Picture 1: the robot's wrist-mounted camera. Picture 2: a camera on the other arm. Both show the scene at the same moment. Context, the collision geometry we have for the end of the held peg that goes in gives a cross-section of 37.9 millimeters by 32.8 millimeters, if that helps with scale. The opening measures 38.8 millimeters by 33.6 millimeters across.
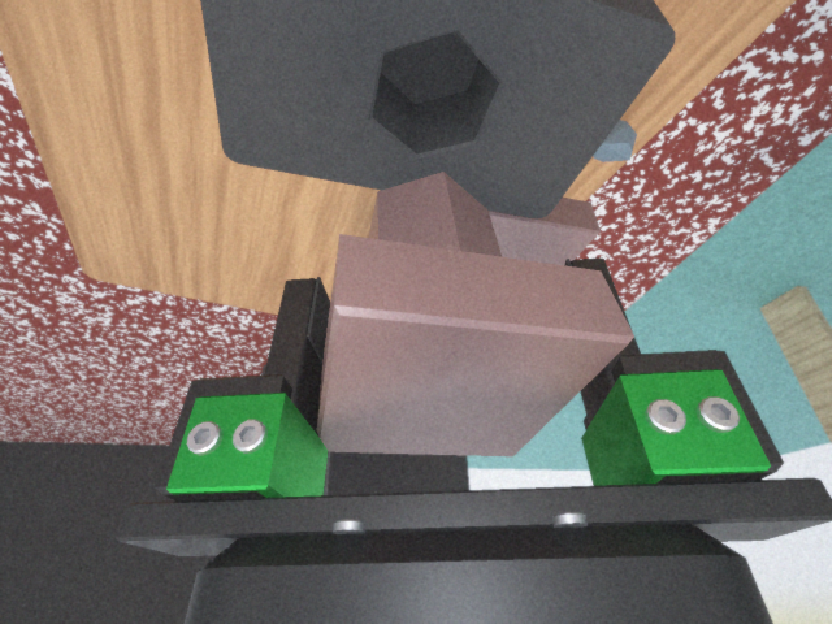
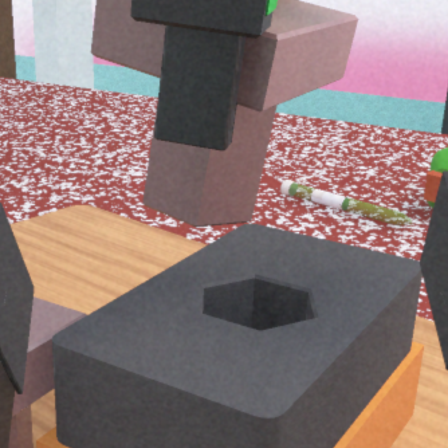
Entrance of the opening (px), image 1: (433, 102)
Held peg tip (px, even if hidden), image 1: (425, 225)
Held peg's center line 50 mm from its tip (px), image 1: (444, 362)
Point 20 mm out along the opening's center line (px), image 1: (437, 146)
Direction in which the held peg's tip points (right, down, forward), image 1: [-0.07, -0.76, 0.65]
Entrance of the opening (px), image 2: (257, 300)
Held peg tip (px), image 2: (197, 202)
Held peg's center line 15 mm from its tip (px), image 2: (205, 157)
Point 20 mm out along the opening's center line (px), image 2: (261, 240)
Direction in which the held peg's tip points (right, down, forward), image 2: [-0.15, 0.86, 0.48]
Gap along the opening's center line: 28 mm
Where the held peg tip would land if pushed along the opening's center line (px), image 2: (194, 286)
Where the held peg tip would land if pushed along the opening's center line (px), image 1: (422, 162)

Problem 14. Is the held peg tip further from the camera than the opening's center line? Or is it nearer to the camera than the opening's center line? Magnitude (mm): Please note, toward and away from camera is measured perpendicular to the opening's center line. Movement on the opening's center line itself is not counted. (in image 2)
Further, 8 mm

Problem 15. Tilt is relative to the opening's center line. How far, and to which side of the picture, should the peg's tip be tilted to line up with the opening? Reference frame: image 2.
8° to the right

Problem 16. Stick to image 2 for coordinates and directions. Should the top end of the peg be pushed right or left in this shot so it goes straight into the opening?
Left.

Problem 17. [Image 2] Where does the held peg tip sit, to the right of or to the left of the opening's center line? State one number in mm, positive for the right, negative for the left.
-20

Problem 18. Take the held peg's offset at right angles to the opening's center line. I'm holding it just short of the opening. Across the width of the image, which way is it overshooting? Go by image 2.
To the left.

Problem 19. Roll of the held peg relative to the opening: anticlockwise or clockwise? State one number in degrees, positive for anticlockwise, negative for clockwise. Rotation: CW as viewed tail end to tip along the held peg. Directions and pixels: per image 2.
1

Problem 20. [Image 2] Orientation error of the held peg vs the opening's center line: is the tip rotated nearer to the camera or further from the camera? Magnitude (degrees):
Further, 5 degrees

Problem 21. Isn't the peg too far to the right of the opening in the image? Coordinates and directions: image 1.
No
